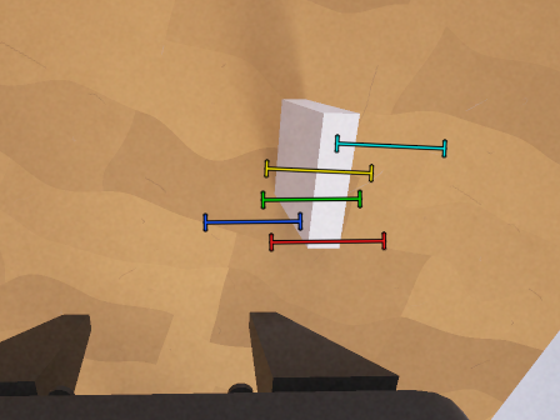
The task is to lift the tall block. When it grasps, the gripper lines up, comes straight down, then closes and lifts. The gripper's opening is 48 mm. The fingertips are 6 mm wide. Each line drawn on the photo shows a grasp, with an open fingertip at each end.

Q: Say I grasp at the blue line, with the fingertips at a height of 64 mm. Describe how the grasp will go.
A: A finger hits the tall block on the way in.
